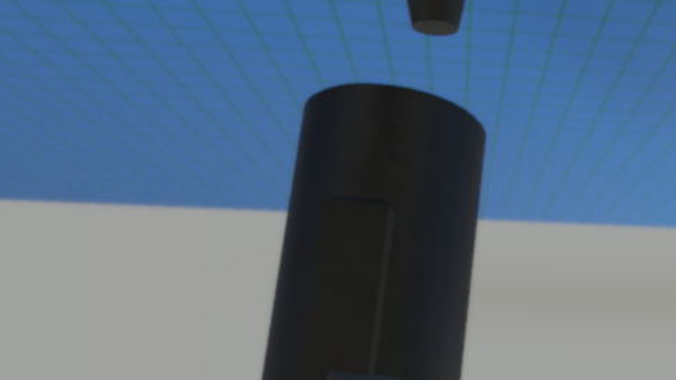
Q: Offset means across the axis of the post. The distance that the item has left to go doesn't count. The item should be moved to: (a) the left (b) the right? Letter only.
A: b

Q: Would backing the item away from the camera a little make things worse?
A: Yes

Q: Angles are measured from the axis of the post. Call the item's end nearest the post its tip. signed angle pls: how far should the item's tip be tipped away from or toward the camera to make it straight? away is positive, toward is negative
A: -11°

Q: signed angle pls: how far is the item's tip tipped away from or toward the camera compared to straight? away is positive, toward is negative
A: +11°

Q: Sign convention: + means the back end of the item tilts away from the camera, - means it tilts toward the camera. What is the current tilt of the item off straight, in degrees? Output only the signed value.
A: -11

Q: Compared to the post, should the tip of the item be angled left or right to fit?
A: Left.

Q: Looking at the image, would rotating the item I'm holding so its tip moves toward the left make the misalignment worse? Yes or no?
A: No
